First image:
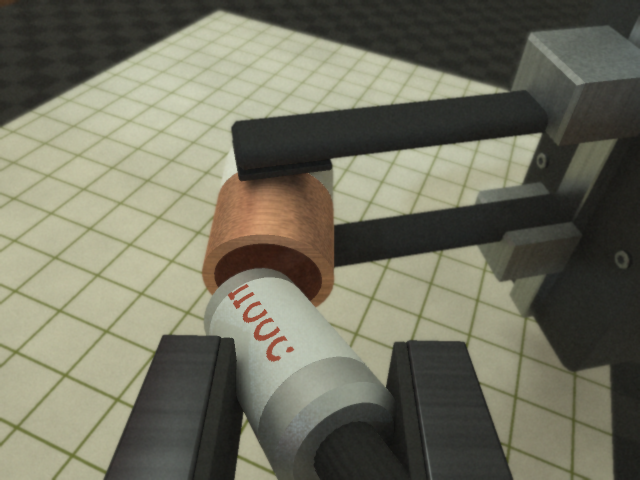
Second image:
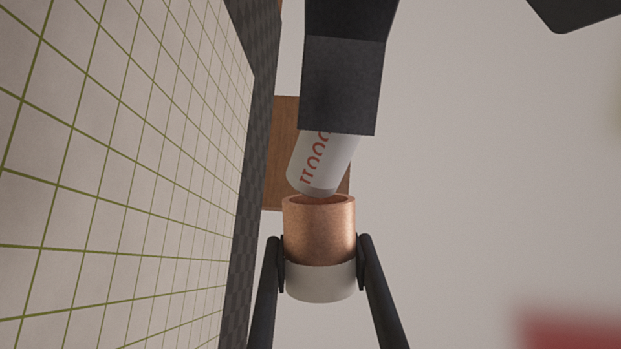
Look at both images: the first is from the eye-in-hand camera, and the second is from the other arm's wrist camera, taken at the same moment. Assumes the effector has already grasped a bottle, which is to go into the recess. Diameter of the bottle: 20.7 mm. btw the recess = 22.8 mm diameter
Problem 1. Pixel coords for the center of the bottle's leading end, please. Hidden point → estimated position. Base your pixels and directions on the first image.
[250, 308]

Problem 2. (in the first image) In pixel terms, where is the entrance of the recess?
[268, 280]

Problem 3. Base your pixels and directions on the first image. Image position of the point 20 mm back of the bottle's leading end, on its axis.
[287, 363]

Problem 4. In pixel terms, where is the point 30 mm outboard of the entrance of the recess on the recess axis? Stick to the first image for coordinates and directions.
[254, 415]

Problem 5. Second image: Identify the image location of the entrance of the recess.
[318, 198]

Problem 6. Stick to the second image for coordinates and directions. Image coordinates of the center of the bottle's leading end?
[309, 184]

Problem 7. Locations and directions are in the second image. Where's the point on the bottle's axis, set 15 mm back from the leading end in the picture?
[322, 152]

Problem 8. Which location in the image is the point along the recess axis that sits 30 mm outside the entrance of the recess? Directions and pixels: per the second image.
[316, 119]

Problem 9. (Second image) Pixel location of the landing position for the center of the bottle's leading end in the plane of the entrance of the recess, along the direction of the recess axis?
[310, 197]

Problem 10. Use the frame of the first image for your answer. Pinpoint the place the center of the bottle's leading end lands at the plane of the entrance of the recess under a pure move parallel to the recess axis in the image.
[252, 288]

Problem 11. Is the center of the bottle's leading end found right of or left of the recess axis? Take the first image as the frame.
Left

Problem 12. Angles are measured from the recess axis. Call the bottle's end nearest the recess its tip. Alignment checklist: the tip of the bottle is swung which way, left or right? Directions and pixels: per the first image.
left

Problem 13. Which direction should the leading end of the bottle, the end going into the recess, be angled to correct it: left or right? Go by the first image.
right

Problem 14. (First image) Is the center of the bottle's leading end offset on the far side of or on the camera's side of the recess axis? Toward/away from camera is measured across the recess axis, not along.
Far side

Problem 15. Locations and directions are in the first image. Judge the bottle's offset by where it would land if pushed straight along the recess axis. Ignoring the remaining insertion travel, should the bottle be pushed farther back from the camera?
No.

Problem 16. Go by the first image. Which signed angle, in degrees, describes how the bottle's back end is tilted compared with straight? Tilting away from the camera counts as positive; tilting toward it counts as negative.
-25°

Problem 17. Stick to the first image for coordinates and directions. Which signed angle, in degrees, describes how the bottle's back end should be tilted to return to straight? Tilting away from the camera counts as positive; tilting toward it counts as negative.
+25°
